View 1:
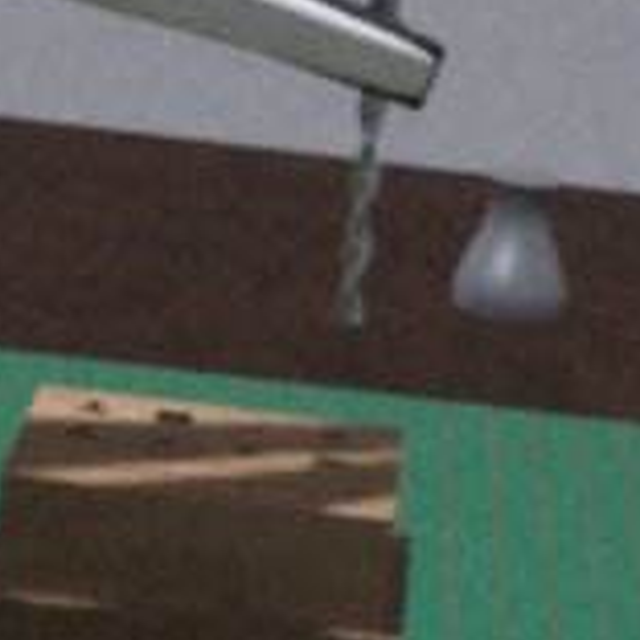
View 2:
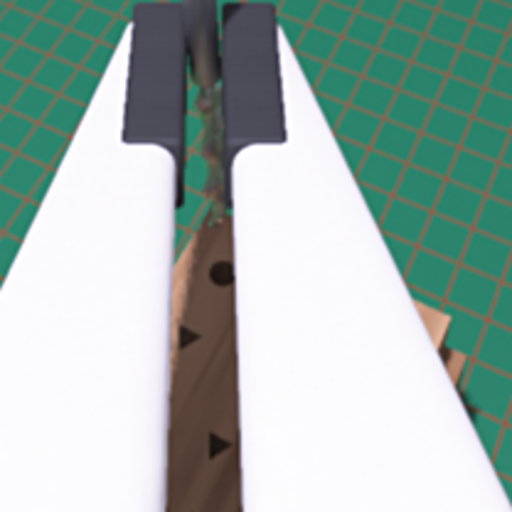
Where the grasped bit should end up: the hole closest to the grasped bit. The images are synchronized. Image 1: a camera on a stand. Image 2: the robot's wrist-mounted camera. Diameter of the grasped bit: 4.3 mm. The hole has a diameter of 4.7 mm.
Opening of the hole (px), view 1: (335, 436)
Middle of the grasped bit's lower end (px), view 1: (347, 321)
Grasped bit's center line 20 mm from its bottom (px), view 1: (362, 191)
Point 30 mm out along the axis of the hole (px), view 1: (357, 245)
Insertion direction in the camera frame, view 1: [-0.13, 0.94, 0.32]
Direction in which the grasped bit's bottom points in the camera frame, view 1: [-0.13, 0.94, 0.32]
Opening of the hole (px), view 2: (223, 273)
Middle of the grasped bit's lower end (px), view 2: (218, 217)
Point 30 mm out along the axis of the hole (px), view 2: (214, 174)
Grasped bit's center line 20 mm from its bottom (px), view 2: (211, 144)
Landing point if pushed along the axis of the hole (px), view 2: (223, 274)
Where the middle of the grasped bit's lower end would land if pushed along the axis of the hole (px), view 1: (334, 436)
